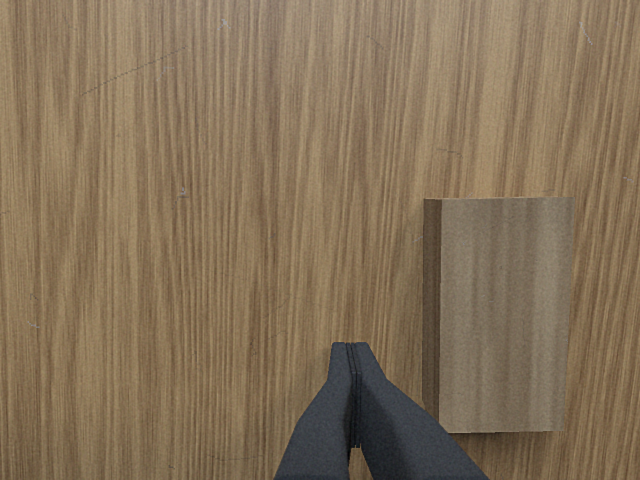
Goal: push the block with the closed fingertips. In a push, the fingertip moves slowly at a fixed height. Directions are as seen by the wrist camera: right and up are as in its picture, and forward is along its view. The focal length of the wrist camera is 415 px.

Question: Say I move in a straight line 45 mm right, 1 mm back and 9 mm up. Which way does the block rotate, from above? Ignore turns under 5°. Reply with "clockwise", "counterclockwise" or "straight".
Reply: counterclockwise

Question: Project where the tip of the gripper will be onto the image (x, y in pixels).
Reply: [498, 345]

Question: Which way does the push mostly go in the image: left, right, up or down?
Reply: right

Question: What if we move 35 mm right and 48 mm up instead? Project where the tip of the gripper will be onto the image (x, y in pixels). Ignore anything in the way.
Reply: [465, 215]
